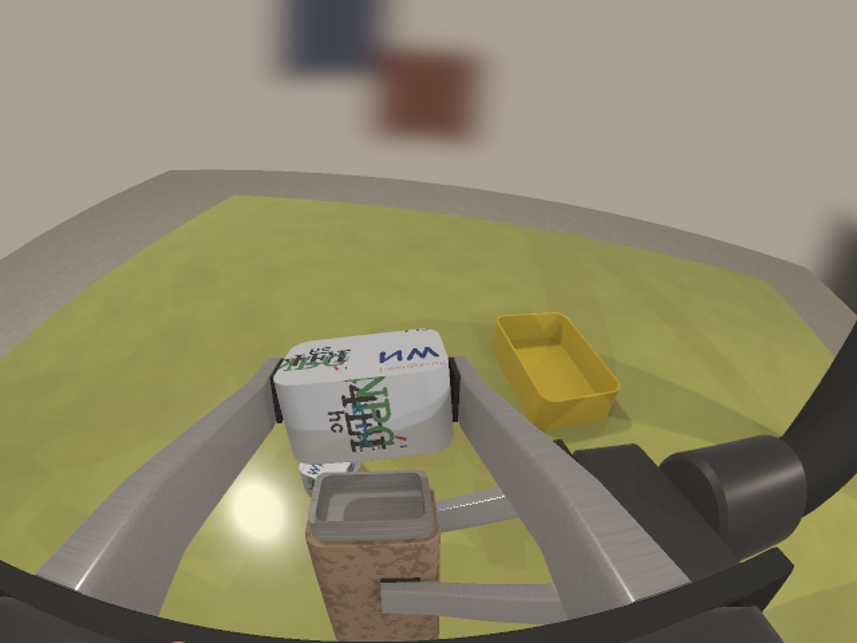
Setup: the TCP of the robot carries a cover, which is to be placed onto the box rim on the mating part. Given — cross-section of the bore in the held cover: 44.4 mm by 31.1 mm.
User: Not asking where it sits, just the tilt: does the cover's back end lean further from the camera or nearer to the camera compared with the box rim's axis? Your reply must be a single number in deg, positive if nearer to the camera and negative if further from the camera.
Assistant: -1

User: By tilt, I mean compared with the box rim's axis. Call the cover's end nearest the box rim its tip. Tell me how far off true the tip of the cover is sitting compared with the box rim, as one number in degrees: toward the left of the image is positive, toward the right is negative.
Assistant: -4°

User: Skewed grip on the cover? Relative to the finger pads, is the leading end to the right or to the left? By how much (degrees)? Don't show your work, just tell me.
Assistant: right, 6°

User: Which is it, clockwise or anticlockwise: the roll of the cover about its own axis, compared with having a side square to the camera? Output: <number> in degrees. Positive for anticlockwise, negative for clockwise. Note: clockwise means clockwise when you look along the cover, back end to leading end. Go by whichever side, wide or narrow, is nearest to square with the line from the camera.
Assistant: -7

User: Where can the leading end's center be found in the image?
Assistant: (373, 428)

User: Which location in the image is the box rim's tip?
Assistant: (370, 495)

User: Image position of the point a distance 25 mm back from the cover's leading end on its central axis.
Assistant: (361, 356)

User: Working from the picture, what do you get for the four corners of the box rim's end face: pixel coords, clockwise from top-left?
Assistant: (316, 472), (426, 468), (434, 521), (305, 524)

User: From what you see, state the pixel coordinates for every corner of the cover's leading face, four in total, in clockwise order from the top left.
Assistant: (308, 408), (442, 394), (457, 450), (289, 466)

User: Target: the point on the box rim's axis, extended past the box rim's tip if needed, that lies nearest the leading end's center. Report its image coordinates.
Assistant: (363, 429)

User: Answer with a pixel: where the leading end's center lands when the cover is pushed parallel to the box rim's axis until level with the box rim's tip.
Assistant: (379, 495)
